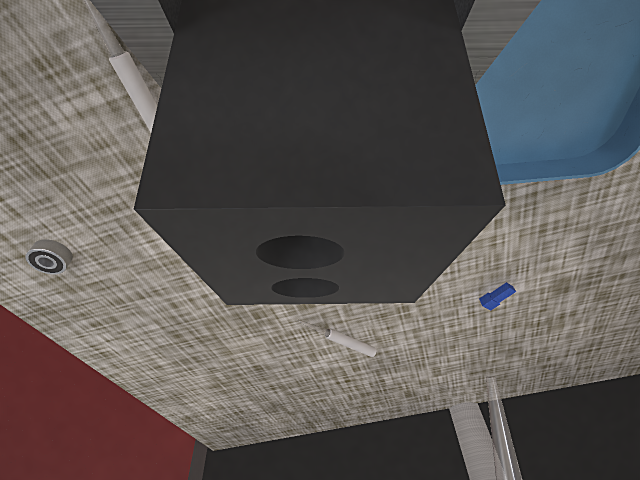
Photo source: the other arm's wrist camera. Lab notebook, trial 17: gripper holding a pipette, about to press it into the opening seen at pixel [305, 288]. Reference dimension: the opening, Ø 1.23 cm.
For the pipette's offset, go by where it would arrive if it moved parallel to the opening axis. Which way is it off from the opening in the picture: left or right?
Right
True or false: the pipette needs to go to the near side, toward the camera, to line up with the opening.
True
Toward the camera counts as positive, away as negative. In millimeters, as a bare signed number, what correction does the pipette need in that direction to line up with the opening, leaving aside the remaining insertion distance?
10
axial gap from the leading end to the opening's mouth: 15 mm
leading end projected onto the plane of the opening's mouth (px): (474, 292)
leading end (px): (490, 377)
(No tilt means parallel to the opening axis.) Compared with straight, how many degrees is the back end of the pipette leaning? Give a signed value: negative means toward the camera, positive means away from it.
+11°
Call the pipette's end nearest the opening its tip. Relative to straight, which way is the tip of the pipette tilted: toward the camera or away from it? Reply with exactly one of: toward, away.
toward
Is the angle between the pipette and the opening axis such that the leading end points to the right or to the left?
left
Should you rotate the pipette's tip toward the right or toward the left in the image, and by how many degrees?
Toward the right, 2°
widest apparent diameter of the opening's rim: 68 px
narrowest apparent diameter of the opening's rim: 20 px
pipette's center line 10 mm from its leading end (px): (502, 440)
